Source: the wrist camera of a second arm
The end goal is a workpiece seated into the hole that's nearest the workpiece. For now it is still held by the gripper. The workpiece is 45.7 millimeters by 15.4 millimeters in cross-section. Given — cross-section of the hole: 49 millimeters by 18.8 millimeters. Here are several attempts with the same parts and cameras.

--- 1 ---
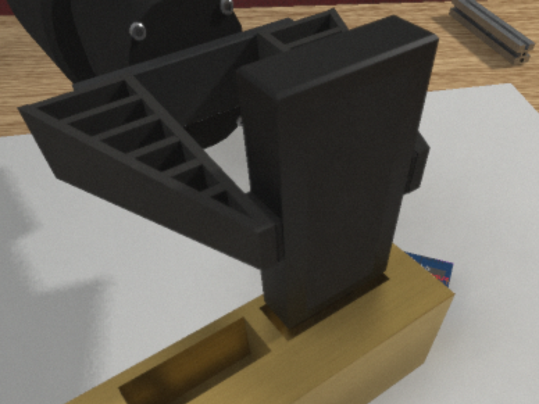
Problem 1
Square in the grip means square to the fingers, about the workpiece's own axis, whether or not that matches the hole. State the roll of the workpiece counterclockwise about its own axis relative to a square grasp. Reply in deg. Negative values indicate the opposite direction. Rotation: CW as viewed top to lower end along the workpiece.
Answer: 0
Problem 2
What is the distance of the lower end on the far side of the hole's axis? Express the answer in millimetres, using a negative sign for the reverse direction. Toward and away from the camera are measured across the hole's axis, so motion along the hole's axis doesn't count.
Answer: 0.0
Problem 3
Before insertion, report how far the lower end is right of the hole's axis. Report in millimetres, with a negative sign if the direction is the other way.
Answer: 0.0

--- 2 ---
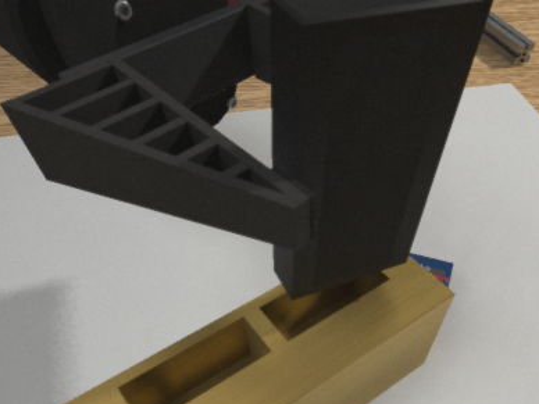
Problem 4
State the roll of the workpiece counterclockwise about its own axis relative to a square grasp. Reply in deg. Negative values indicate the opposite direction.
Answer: -18
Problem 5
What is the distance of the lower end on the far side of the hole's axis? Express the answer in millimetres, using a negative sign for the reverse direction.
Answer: 1.7
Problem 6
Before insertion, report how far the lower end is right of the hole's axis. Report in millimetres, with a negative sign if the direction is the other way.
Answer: 4.6

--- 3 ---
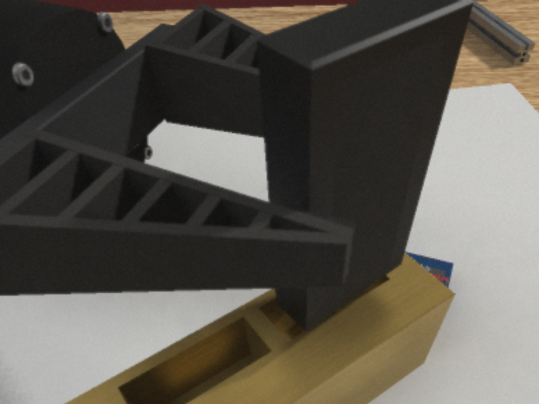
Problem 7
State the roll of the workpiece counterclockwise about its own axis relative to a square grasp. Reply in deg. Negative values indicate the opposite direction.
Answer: -28
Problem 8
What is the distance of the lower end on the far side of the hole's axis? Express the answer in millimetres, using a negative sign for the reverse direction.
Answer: -5.5
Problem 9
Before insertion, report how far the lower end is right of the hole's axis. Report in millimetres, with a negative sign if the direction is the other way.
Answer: 5.1

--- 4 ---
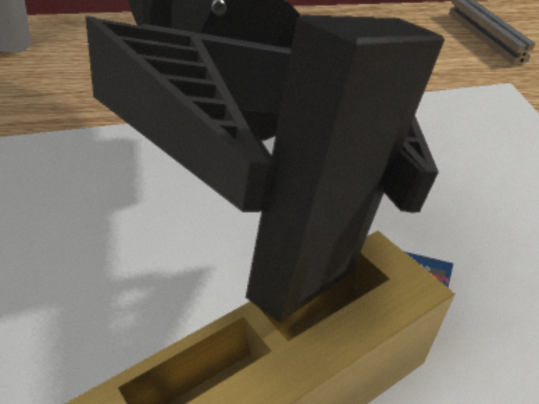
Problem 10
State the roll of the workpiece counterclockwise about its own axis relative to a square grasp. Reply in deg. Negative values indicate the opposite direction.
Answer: 31
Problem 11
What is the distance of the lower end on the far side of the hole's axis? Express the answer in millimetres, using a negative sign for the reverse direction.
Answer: -2.3
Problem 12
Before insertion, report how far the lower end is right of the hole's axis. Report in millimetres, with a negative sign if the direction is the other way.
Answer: -8.7

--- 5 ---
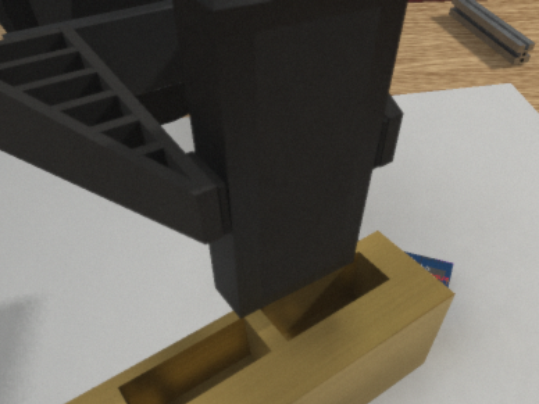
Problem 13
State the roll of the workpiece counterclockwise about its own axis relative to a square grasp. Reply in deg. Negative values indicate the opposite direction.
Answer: 0
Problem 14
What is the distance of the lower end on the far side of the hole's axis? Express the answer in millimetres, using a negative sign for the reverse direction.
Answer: -8.0
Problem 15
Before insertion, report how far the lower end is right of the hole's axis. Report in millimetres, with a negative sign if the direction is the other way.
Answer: -14.1

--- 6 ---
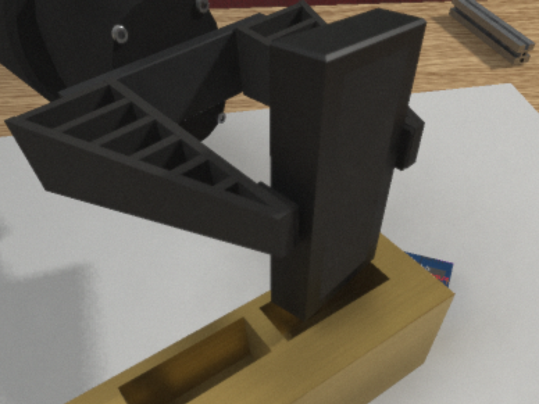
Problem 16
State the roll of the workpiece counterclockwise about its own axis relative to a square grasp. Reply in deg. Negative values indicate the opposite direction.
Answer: 7
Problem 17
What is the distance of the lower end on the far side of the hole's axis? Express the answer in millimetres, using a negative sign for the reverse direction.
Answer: 3.5
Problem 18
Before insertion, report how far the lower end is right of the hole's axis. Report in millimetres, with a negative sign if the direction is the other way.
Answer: -0.6

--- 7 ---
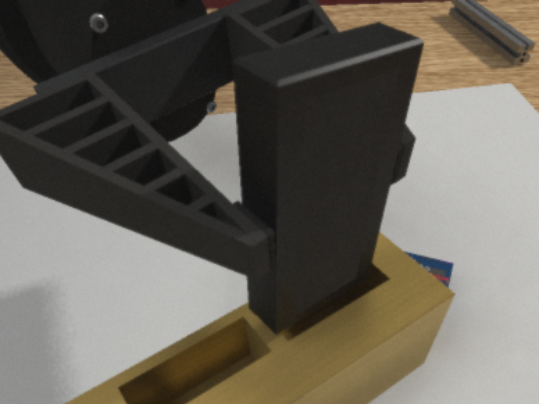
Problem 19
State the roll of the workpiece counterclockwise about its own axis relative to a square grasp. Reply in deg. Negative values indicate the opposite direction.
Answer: -1
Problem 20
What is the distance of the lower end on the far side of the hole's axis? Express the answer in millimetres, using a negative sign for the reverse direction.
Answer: -3.1
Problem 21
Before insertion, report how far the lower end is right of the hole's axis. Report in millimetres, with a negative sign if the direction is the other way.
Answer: -5.7

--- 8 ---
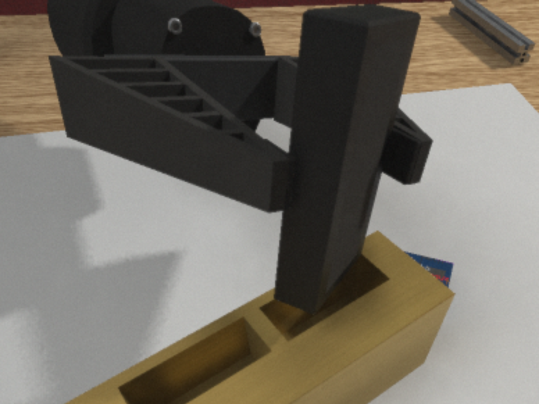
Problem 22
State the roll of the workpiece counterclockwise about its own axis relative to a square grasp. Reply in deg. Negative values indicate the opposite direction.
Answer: 29
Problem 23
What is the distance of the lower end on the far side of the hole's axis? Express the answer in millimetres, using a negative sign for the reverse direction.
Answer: 2.8
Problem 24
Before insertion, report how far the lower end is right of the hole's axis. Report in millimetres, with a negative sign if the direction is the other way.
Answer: -2.3
